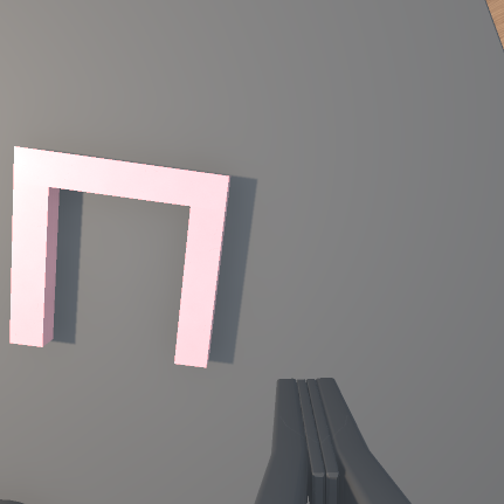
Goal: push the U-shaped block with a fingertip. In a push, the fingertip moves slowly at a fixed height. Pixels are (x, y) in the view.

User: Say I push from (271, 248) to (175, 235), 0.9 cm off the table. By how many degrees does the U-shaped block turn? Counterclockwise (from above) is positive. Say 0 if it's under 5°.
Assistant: 0
